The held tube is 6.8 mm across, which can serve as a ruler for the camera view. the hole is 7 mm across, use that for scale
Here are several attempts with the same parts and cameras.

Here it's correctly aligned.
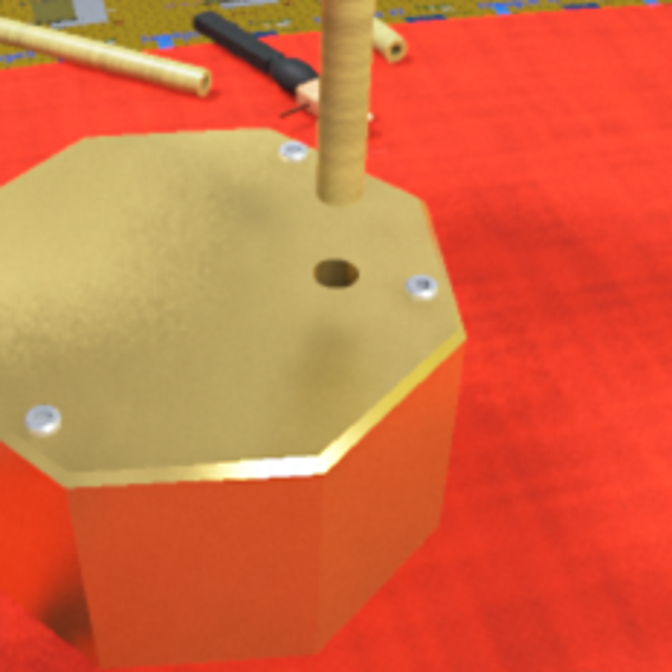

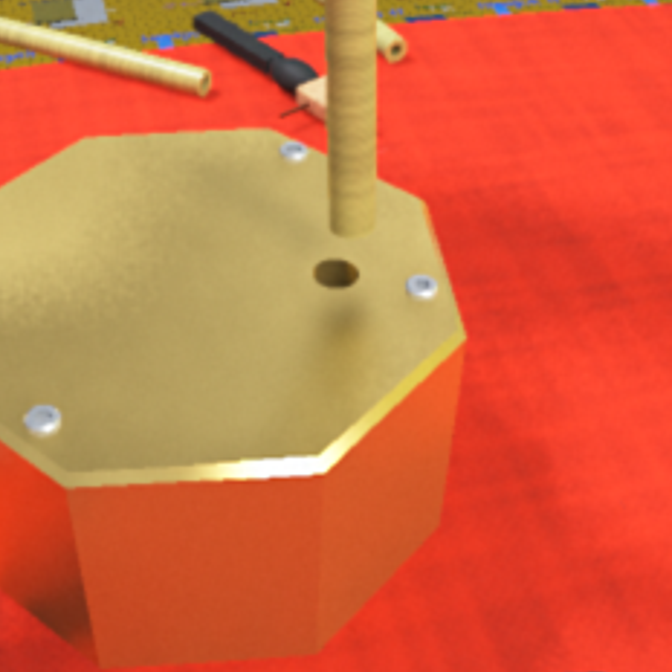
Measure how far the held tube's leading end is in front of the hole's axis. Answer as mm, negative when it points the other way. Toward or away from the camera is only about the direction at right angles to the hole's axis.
-0.7

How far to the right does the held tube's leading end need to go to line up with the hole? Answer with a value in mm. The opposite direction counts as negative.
-2.0

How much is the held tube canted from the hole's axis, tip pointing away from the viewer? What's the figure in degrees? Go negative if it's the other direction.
-1

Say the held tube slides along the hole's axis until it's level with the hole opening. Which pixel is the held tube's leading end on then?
[349, 271]

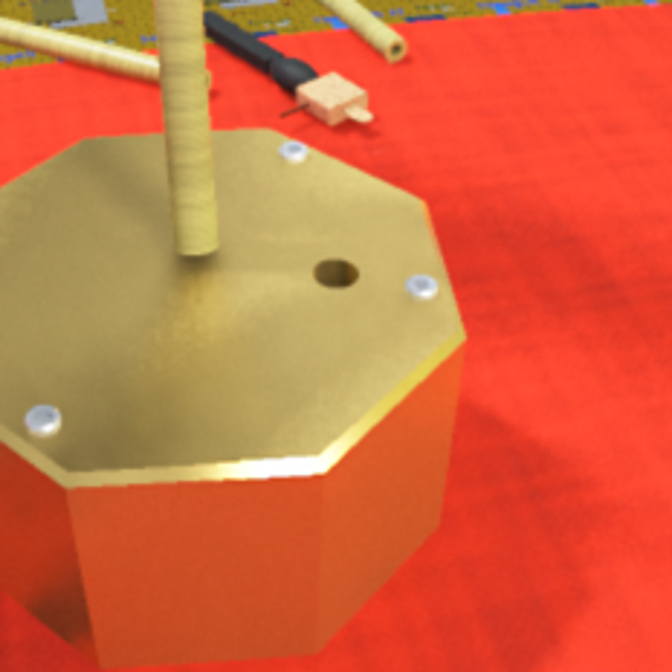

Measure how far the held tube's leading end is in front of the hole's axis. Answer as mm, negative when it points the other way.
-5.1

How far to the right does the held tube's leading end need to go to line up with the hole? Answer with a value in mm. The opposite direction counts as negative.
21.0

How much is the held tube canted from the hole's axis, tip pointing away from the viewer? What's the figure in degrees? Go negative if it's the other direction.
-17

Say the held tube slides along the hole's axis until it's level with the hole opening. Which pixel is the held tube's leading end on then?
[196, 252]

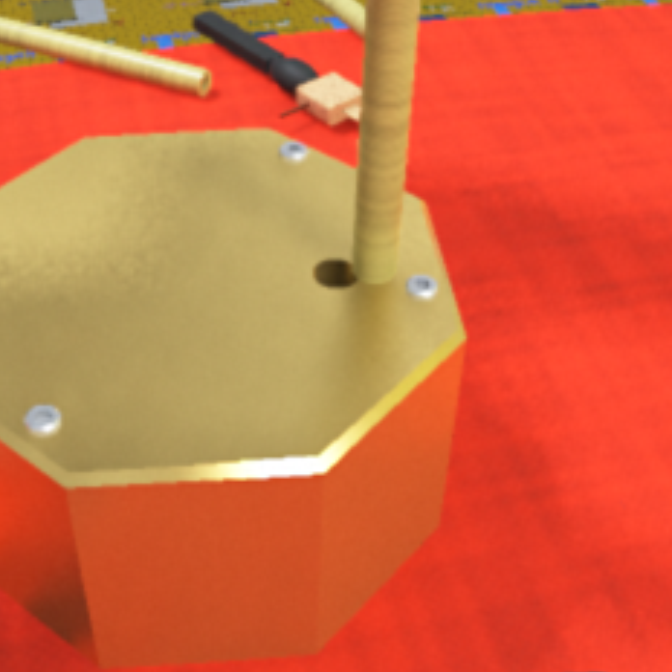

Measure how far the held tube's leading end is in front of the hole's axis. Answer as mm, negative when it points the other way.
-1.4

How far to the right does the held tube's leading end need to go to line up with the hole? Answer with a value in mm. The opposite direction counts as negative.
-5.7

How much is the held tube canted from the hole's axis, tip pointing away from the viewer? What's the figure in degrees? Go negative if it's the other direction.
5

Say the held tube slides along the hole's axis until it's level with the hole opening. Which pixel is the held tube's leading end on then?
[374, 270]

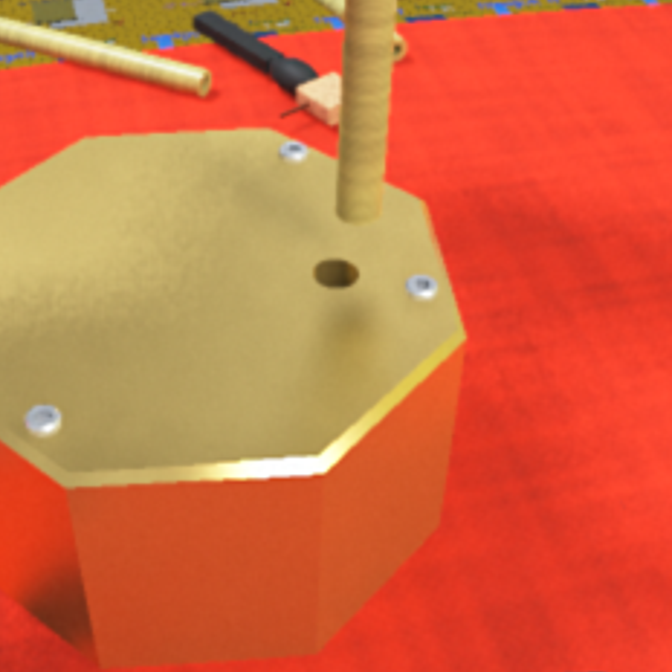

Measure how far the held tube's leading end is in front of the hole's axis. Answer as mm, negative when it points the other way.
-2.5

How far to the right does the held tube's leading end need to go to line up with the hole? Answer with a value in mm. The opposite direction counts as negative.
-2.8

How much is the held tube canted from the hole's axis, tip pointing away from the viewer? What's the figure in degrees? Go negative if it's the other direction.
0

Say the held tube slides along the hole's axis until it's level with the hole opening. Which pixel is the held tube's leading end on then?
[355, 264]

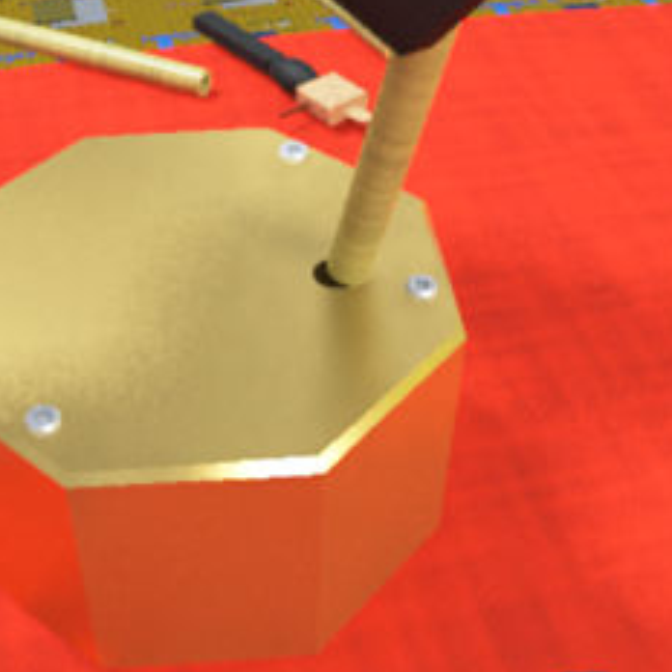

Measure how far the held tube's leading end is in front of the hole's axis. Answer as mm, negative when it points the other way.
-0.5

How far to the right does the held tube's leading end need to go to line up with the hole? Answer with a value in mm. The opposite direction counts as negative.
-2.0

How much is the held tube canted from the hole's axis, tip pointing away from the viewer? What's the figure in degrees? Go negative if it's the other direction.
16

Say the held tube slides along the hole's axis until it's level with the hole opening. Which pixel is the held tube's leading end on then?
[349, 272]
